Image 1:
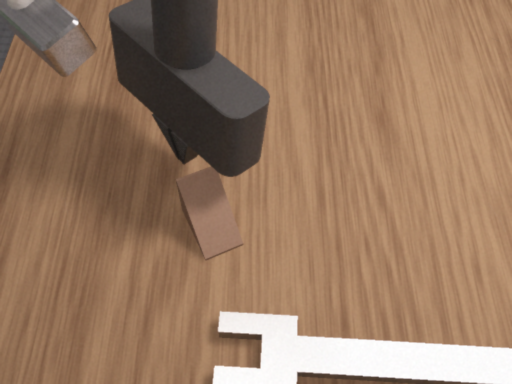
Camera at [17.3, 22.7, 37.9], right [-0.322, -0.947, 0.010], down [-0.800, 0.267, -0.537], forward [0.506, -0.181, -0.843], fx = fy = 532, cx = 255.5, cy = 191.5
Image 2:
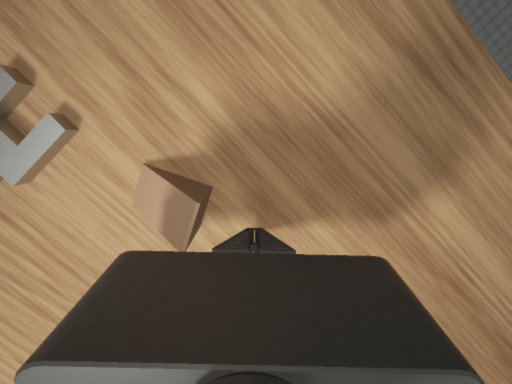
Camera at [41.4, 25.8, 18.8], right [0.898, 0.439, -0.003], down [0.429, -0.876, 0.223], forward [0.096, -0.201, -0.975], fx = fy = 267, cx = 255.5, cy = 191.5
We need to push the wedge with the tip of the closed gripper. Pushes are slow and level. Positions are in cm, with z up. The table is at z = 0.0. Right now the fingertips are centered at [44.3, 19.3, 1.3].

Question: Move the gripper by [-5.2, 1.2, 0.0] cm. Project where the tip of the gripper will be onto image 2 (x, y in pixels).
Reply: [192, 188]

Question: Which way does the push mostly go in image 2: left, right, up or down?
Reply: left

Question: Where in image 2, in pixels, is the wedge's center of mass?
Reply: [176, 205]

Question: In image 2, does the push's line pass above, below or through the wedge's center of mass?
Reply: Above it

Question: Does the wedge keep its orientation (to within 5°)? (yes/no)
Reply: no

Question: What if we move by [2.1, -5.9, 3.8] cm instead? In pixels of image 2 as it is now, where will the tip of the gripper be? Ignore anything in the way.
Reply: [242, 356]

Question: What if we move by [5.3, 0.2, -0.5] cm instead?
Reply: [320, 260]

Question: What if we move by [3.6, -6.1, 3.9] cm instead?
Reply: [263, 368]

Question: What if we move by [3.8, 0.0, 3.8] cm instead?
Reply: [313, 289]
